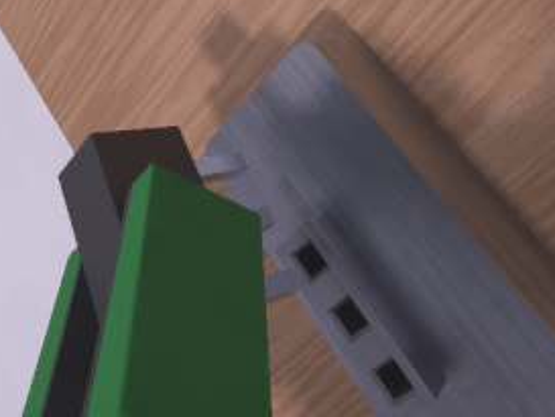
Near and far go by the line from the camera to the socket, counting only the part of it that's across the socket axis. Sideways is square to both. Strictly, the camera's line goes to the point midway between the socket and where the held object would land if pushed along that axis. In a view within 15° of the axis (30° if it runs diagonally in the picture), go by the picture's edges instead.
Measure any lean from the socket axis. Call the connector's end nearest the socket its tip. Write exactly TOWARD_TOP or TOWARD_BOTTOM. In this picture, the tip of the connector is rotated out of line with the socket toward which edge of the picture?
TOWARD_BOTTOM
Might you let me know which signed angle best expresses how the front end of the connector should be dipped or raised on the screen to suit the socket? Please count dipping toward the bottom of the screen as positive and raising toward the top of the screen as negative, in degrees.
-14°
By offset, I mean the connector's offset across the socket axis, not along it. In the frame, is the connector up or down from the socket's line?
It's up from the line in the frame.
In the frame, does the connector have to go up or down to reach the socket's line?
It has to go down in the frame.
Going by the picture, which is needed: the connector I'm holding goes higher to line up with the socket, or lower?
lower
